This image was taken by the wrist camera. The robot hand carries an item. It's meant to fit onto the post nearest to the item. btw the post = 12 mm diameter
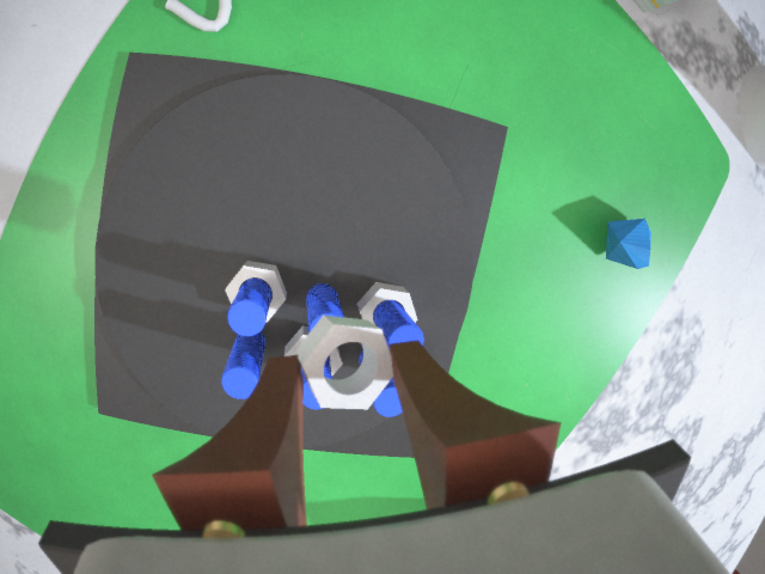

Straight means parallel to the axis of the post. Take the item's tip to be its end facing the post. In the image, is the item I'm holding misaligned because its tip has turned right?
No

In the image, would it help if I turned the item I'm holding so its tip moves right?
Yes

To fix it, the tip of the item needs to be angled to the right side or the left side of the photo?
It needs to be angled to the right side.

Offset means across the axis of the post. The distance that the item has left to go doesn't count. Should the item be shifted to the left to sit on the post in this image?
Yes

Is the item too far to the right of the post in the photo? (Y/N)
Y

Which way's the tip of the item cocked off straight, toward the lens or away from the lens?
Away

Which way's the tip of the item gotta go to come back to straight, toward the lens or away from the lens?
Toward

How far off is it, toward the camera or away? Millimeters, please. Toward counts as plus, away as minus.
+2.7 mm

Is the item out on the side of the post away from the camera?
No
